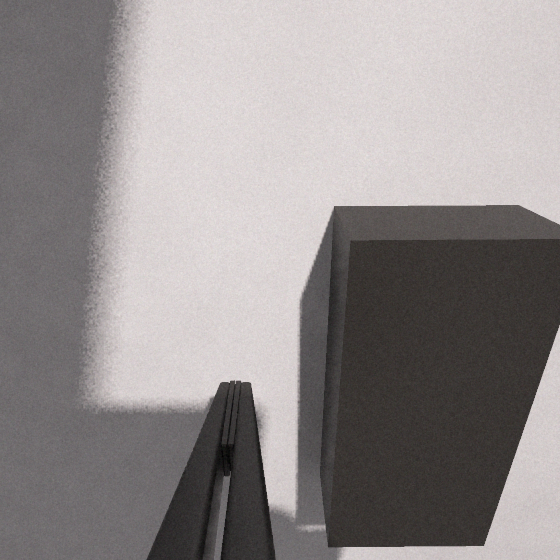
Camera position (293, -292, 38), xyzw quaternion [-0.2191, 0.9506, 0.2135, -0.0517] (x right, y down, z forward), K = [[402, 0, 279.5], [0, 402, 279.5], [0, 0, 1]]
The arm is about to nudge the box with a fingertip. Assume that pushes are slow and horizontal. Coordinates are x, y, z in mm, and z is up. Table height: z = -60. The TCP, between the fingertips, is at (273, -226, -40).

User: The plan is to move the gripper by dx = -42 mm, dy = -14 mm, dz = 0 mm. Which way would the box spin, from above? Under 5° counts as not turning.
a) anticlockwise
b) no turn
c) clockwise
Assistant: b

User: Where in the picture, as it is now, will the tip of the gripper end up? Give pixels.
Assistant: (409, 413)

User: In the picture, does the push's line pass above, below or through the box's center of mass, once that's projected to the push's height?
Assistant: Through it
